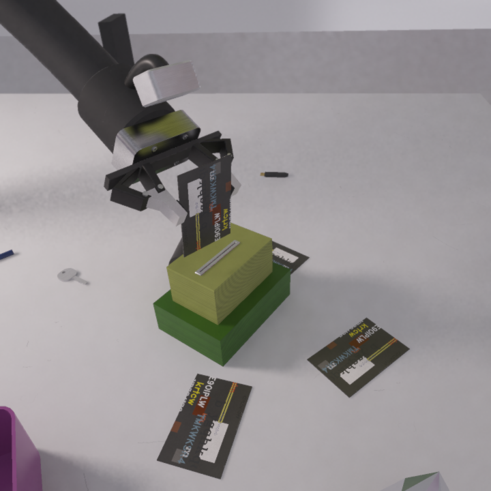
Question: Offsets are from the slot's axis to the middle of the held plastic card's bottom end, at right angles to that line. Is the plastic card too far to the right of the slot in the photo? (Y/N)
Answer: N
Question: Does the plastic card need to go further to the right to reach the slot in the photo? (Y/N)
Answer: Y
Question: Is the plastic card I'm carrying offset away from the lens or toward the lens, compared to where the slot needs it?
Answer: It's offset toward the lens.
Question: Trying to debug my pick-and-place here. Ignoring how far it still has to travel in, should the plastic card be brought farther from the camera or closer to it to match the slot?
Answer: Farther
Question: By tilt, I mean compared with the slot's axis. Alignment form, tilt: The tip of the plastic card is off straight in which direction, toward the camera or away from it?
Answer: The tip is off straight by 4.7° away from the camera.
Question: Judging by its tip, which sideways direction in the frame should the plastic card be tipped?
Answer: Right
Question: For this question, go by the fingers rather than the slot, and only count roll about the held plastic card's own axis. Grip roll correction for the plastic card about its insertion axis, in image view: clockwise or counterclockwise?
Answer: counterclockwise
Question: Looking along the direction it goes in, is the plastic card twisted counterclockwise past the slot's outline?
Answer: No.
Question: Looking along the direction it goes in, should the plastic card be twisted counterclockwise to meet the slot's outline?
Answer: Yes.
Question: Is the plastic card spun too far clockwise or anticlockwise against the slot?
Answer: clockwise
